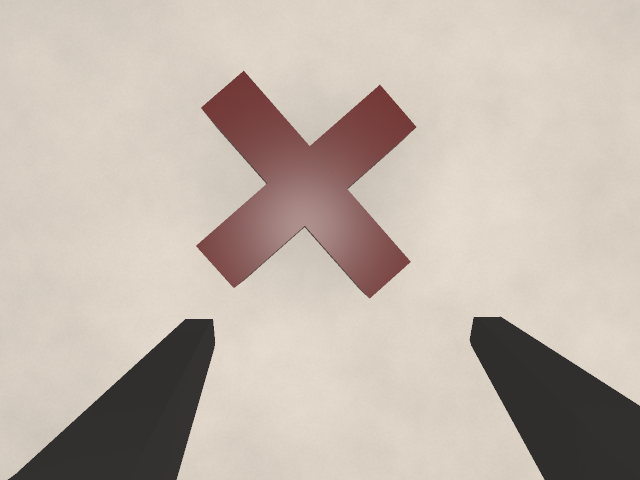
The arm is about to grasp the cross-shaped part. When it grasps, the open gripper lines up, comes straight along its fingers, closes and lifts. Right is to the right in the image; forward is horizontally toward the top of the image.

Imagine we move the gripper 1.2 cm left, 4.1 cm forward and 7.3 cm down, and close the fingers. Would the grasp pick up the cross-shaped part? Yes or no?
Yes
